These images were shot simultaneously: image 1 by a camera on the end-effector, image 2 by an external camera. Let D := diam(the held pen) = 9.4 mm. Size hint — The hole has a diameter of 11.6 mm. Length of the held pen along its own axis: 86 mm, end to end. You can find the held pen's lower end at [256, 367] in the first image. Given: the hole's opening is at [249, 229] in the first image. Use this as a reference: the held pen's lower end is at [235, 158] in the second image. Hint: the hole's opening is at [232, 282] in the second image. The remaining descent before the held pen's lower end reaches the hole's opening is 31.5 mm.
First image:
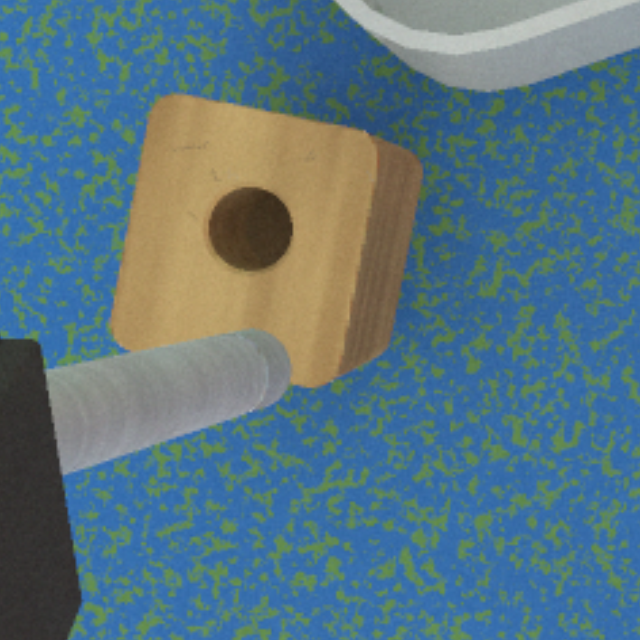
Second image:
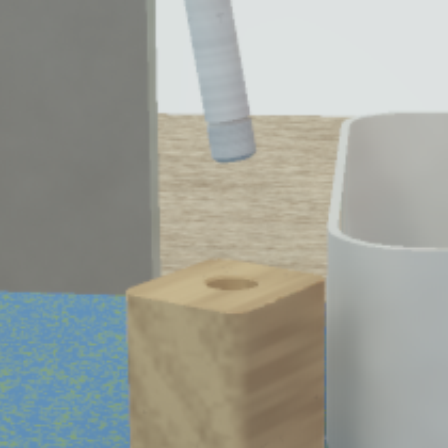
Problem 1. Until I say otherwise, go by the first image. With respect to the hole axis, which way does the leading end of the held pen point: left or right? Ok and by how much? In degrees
Right, 10°
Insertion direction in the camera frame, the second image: [0.02, 0.96, 0.29]
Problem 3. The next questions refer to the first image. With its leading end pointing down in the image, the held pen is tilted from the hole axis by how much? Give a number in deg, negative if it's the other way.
-1
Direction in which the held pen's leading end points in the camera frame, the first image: [0.17, -0.06, 0.98]
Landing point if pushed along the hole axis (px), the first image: [308, 348]
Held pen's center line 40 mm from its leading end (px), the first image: [84, 414]
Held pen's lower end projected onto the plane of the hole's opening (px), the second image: [236, 304]
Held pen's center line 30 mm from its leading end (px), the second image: [209, 14]
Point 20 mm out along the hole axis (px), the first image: [211, 228]
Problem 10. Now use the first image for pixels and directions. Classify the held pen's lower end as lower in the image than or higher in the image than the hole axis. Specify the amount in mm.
Lower, 16.3 mm
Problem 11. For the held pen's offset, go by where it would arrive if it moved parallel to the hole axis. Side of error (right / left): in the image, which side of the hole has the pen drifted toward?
Right
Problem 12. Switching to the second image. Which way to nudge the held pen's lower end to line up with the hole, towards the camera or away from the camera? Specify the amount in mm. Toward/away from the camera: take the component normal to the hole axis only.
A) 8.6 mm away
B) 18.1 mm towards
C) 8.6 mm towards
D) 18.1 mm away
D
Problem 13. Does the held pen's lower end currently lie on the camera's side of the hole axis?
Yes
